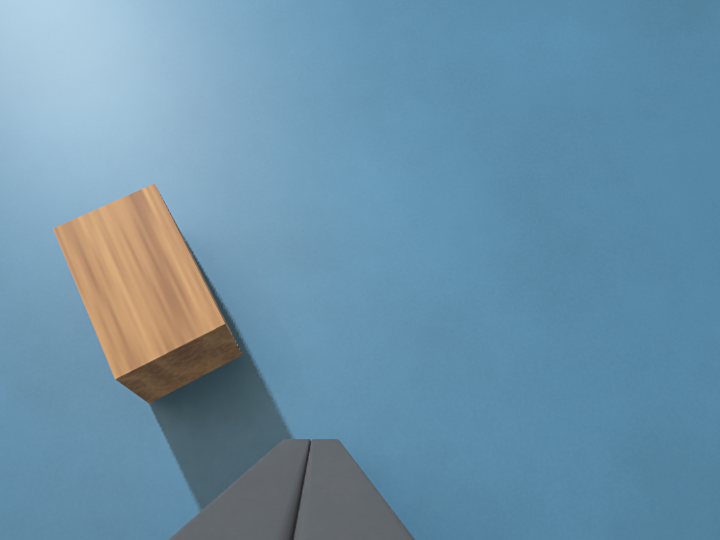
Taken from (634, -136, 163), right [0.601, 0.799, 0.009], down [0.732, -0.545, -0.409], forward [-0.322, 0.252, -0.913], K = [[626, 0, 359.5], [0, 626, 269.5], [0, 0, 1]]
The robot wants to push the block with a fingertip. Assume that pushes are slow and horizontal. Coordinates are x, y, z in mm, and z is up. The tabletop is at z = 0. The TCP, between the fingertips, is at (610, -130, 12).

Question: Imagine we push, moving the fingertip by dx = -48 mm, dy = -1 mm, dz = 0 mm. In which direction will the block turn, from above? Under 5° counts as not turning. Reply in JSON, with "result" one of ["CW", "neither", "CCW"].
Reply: {"result": "CCW"}
